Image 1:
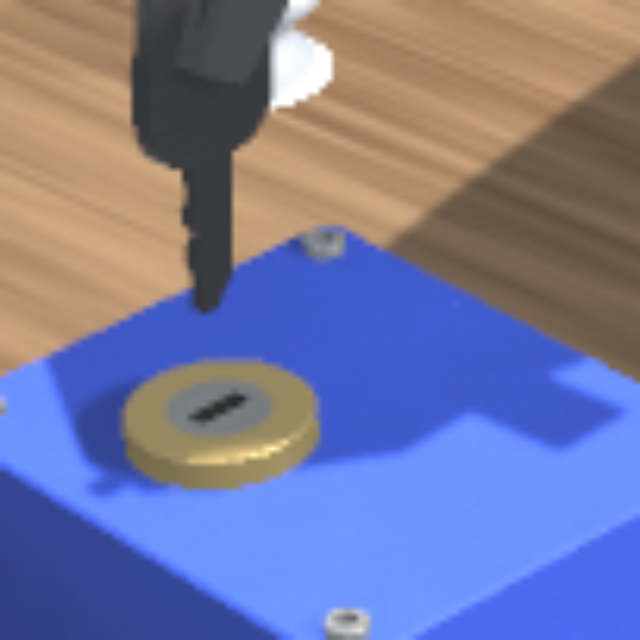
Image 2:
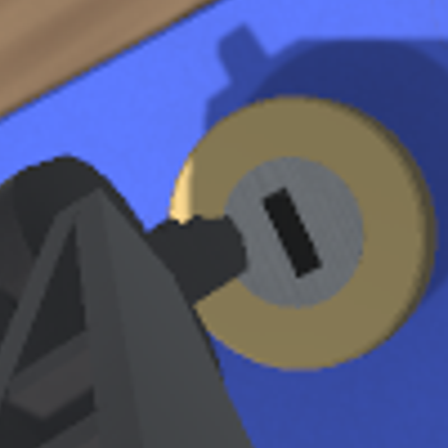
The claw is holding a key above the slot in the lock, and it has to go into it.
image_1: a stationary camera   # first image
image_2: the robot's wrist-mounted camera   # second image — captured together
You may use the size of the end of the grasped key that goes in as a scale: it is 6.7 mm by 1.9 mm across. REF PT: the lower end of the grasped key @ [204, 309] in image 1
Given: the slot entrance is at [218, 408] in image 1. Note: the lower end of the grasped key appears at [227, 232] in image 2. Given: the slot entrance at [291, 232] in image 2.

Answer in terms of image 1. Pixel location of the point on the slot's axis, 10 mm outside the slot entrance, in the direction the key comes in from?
[210, 334]
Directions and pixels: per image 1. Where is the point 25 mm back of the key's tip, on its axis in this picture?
[203, 106]
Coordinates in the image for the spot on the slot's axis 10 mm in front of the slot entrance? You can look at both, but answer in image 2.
[254, 237]
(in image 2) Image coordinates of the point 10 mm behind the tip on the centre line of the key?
[189, 252]
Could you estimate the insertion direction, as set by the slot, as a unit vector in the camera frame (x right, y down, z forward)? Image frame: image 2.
[0.39, 0.12, 0.91]
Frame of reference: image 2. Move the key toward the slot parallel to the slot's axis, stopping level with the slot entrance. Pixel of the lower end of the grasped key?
[280, 224]
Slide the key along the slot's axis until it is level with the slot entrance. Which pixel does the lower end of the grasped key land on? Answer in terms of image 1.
[215, 413]
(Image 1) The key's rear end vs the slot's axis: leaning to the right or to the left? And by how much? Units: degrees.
right, 5.4°
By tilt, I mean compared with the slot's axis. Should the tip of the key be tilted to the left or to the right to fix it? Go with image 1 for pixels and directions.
The tip should be tilted to the right.
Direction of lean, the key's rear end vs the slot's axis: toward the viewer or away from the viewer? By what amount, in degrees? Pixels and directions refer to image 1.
away, 3.9°
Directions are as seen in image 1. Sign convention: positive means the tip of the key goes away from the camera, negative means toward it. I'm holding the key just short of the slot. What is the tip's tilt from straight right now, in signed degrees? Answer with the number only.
-3.9
